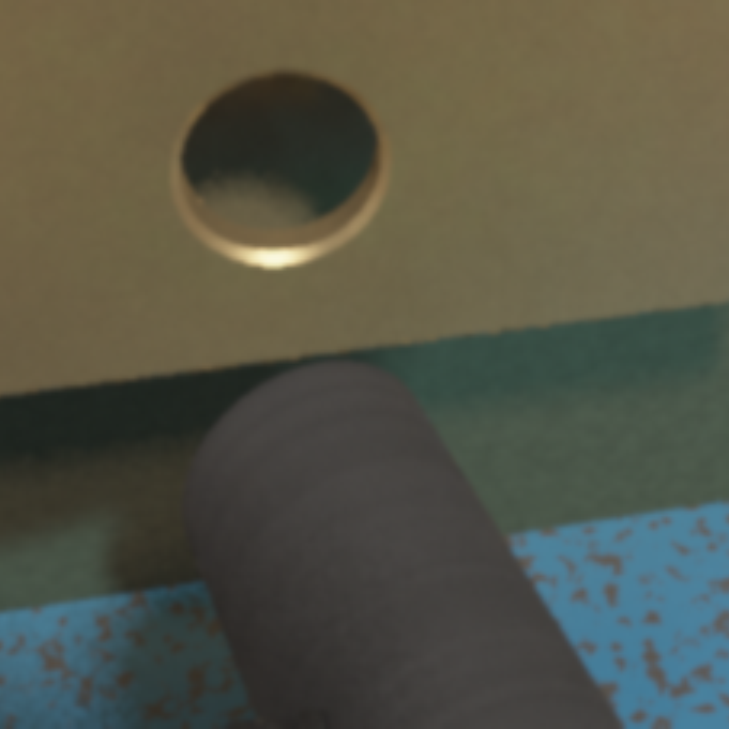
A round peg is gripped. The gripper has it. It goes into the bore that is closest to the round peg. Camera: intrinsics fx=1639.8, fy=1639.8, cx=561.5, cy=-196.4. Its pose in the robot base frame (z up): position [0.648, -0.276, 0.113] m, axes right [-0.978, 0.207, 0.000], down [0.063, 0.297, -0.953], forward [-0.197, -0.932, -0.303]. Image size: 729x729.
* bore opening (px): (281, 168)
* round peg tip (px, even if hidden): (305, 468)
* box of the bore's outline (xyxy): [179, 77, 381, 256]
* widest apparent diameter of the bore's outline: 204 px
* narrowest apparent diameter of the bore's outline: 176 px
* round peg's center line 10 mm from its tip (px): (367, 591)
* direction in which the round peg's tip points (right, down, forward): [-0.44, -0.27, 0.86]
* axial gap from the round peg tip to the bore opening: 28.2 mm
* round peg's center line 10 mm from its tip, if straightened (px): (317, 604)
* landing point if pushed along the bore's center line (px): (280, 200)
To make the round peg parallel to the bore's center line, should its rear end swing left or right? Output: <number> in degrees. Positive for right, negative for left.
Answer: -14
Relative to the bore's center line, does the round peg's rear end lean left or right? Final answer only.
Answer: right
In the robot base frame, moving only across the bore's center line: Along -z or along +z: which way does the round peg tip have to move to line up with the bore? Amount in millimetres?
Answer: 2.5 mm +z
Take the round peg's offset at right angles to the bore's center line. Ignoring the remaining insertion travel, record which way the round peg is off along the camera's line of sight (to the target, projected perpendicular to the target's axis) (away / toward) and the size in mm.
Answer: Away, 2.5 mm
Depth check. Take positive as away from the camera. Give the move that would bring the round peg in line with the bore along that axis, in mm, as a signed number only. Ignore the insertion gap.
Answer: -2.5
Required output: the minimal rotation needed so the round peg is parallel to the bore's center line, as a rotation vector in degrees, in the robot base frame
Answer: [0, 0, -14]
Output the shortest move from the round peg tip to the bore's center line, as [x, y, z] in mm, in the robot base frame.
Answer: [-0.2, 0.0, 2.5]
